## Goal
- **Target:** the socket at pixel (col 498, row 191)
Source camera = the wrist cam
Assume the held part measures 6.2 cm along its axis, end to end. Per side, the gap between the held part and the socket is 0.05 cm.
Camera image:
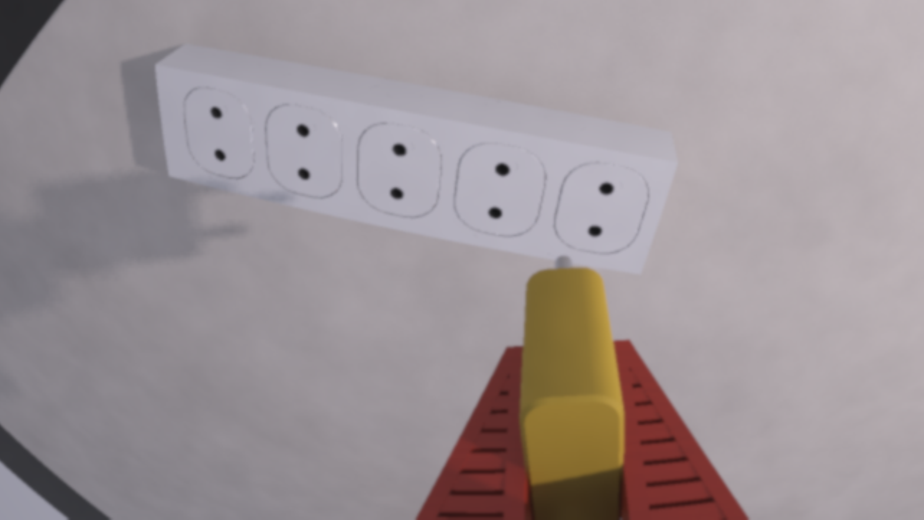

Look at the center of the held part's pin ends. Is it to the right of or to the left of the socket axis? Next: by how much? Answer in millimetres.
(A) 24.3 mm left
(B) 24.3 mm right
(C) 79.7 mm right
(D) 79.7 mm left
B
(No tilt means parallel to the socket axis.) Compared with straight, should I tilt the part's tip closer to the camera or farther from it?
Closer to the camera.
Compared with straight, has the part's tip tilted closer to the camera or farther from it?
Farther from the camera.
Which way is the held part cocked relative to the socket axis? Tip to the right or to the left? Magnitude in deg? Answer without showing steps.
Left, 3°
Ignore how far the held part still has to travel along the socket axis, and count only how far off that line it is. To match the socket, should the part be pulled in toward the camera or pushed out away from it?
Pushed out
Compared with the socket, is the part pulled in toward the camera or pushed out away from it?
Pulled in
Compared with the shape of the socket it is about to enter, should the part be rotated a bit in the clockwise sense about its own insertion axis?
Yes
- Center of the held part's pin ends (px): [565, 294]
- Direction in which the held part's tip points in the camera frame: [0.02, -0.31, 0.95]
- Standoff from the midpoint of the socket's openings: 68.1 mm
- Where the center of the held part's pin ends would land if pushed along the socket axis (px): [573, 160]
